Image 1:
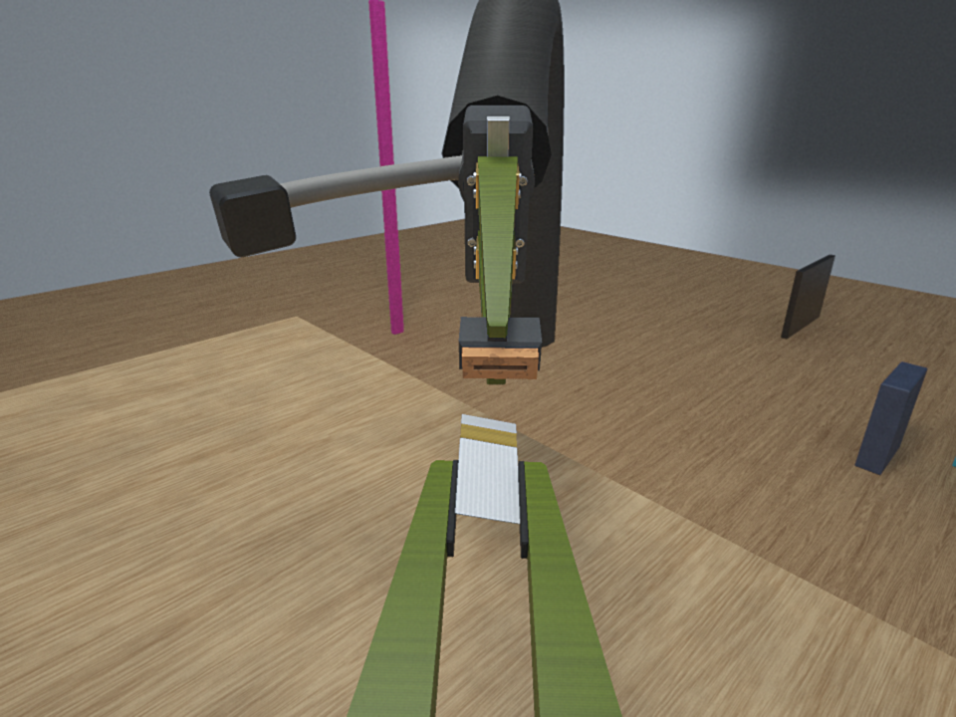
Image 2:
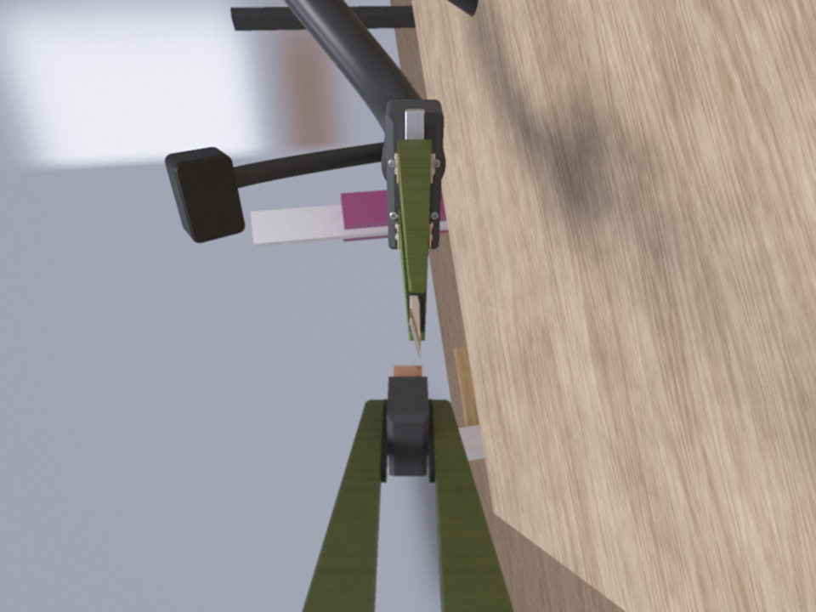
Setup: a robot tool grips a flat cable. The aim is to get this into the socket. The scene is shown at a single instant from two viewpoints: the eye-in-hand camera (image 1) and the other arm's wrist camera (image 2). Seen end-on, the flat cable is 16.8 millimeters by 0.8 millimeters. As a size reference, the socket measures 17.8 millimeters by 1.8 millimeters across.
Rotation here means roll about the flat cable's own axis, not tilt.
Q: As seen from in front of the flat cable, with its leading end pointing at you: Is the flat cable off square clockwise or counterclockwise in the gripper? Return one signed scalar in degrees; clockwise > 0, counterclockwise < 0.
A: -13
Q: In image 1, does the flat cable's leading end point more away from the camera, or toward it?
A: Away
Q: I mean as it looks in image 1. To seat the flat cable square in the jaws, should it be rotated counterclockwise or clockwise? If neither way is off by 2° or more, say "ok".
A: Counterclockwise
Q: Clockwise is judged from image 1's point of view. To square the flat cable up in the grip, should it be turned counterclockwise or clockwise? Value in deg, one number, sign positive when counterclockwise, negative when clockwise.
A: +13
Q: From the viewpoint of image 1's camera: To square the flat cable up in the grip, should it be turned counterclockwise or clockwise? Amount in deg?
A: Counterclockwise, 13°
